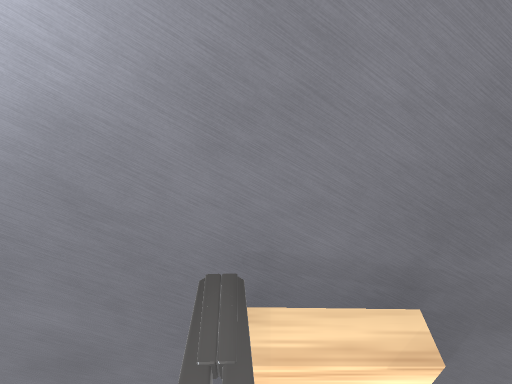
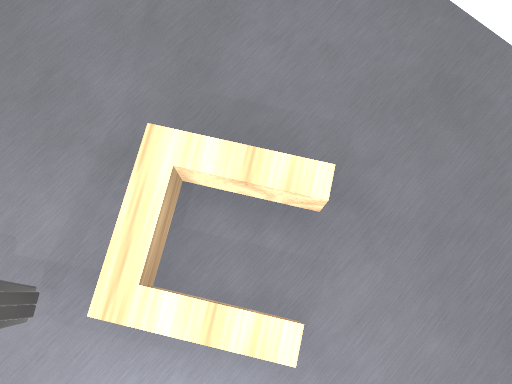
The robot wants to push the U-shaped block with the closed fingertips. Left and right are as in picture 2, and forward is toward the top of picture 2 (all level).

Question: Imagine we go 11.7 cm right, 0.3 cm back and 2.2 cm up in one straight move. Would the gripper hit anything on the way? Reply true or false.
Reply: true
